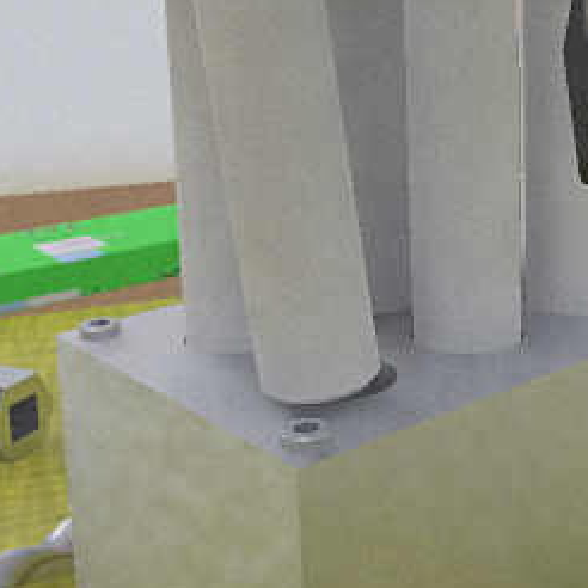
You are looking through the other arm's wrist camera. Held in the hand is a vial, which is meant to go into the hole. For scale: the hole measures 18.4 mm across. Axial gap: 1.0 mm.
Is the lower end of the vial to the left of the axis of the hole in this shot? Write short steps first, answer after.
Lower end at (321, 380), hole at (337, 376)
Gap along the axis ≈ 1.0 mm
Pushed straight in, it lands at (321, 387)
Its miss has a component of 15.8 px left
Scale that way ≈ 6.77 px/mm
Offset = 15.8 / 6.77 = 2.3 mm
Final answer: Yes
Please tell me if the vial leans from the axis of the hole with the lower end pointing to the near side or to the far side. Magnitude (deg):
Far side, 1°
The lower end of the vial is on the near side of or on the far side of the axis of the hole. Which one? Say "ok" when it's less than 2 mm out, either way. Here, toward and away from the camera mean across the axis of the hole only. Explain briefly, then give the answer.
Lower end at (321, 380), hole at (337, 376)
Gap along the axis ≈ 1.0 mm
Pushed straight in, it lands at (321, 387)
Its miss has a component of 9.6 px to the near side
Scale that way ≈ 2.51 px/mm
Offset = 9.6 / 2.51 = 3.8 mm
Final answer: Near side
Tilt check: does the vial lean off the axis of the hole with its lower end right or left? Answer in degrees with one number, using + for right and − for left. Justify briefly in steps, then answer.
Lower end at (321, 380)
50 mm back along its center line: (265, 43)
If it were straight, that would be at (307, 38)
The difference has a component of 41.2 px left
At about 7.25 px/mm, that's 41.2 / 7.25 = 5.7 mm
Its upper end leans asin(5.7 / 50) = 7° that way, so its lower end points right
Final answer: 7
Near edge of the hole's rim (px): (338, 400)
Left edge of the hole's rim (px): (275, 380)
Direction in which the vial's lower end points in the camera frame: [0.14, 0.97, 0.19]
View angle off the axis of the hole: 69°
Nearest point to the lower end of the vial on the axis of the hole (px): (336, 370)
